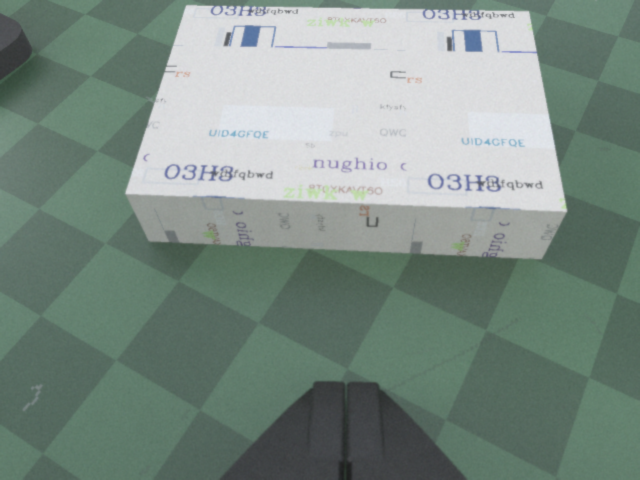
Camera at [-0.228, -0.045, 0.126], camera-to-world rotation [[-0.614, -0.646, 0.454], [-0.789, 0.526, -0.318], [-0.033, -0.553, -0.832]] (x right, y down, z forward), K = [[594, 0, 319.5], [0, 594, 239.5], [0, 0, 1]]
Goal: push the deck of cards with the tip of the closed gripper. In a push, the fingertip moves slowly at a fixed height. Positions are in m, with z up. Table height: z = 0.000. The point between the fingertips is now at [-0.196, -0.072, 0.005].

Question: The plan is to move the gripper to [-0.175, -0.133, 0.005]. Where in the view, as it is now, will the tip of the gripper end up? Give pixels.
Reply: [477, 187]

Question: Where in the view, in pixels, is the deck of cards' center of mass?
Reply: [347, 120]

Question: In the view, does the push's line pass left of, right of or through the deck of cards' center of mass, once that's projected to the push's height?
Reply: Right of it

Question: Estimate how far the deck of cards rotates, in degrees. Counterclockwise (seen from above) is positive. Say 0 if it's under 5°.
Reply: 19
